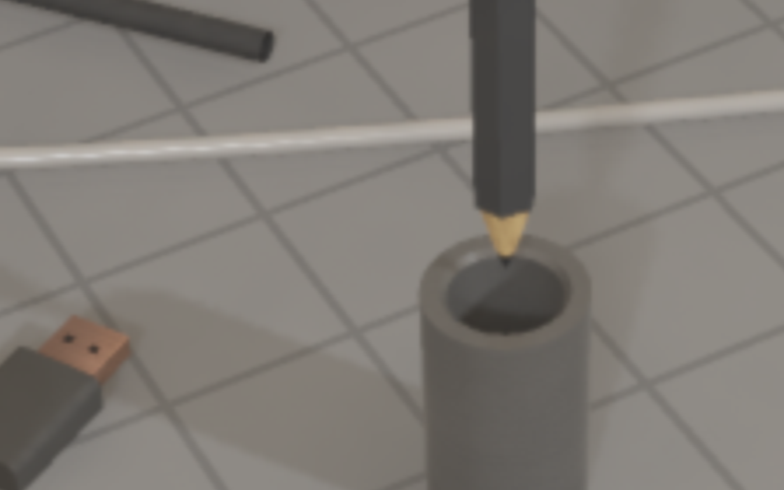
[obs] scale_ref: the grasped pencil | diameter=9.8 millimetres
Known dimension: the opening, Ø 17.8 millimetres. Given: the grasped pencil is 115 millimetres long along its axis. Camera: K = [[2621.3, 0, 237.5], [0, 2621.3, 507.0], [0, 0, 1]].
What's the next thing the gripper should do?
It's lined up and straight, so slide it straight in.
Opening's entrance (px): (505, 289)
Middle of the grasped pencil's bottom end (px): (505, 265)
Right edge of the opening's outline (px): (564, 288)
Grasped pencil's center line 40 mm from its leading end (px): (503, 49)
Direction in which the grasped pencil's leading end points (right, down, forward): [0.08, 0.68, 0.73]
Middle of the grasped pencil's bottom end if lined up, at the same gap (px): (505, 270)
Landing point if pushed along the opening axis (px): (506, 284)
